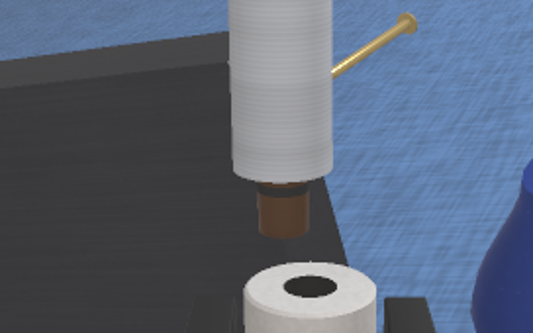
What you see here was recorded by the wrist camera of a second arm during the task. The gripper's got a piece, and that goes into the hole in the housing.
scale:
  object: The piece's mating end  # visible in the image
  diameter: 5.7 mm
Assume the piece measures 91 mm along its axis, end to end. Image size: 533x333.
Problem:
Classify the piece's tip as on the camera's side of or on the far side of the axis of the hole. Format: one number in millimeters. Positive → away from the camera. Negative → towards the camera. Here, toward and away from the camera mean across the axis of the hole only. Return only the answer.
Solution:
2.2

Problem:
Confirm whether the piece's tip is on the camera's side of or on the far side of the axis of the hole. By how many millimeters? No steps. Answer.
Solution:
2.2 mm to the far side
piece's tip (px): (283, 230)
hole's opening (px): (310, 286)
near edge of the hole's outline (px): (310, 297)
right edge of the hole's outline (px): (337, 286)
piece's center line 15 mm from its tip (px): (281, 101)
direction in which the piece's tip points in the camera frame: [0.01, 0.95, 0.32]
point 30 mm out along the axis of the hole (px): (310, 23)
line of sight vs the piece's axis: 70 degrees
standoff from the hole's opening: 6.0 mm
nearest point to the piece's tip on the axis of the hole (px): (310, 237)
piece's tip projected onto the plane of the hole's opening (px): (284, 278)
